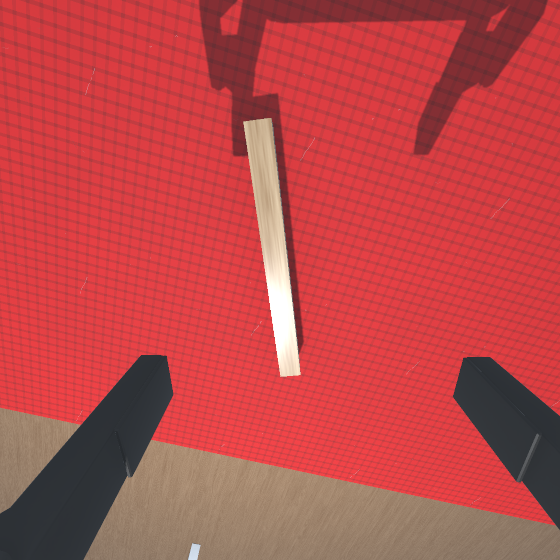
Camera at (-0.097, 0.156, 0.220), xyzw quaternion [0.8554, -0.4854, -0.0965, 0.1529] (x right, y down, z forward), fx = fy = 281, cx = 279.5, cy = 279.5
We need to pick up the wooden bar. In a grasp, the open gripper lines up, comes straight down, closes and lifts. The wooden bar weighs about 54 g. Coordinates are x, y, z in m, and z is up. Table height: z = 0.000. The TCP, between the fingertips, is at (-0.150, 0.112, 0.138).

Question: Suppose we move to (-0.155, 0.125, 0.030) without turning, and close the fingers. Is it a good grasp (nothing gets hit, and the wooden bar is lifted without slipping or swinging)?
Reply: No.

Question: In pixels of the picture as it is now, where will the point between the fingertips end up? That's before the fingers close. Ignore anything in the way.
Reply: (278, 271)

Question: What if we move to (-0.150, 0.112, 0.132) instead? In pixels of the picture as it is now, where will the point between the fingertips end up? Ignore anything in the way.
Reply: (312, 365)

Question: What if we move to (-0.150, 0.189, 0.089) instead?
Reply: (165, 238)

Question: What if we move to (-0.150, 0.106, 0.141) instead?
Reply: (327, 390)

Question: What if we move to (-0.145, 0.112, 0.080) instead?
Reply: (308, 298)

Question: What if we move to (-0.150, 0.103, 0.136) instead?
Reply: (332, 383)

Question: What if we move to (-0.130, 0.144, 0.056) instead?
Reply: (273, 236)

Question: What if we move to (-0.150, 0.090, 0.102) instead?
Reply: (344, 346)

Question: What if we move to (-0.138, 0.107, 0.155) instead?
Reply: (355, 397)
